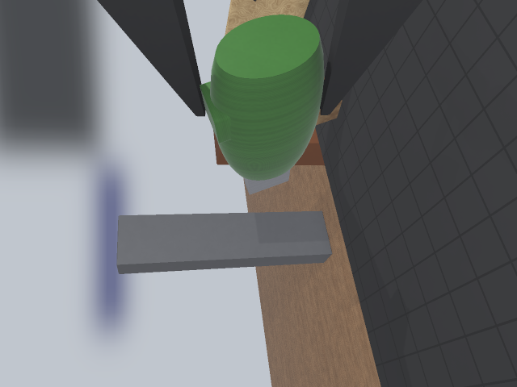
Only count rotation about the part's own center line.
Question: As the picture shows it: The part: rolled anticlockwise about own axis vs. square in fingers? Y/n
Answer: yes
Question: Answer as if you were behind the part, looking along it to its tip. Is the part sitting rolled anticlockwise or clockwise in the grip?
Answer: anticlockwise
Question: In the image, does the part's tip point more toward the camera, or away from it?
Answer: away
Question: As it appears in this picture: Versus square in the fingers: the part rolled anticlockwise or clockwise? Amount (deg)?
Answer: anticlockwise, 21 deg
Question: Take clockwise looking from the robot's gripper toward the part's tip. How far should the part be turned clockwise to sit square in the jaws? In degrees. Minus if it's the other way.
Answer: 21
